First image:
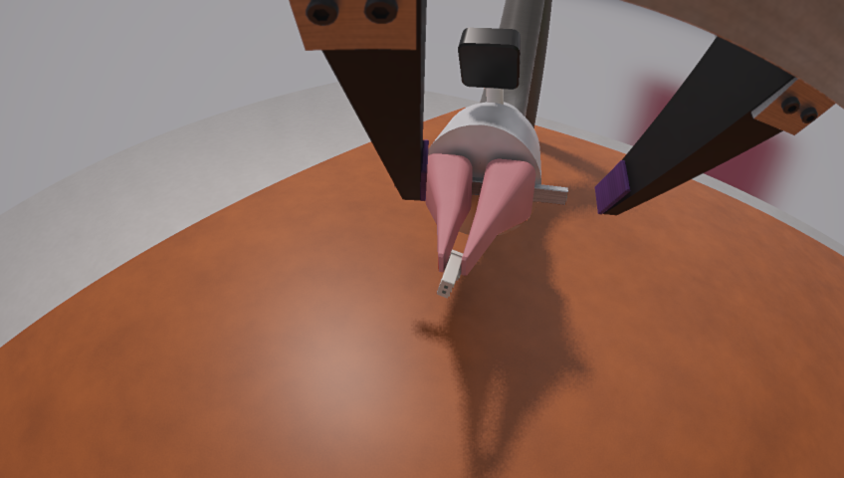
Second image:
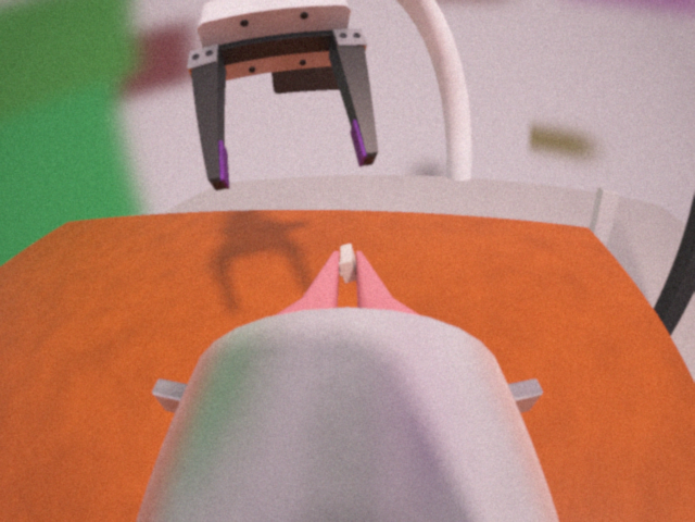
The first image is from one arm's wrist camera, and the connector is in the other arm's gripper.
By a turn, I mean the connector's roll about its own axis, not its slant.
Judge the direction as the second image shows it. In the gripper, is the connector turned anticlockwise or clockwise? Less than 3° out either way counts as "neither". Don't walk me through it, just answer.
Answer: Anticlockwise
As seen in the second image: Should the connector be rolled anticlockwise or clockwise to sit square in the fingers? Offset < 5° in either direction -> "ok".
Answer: Clockwise
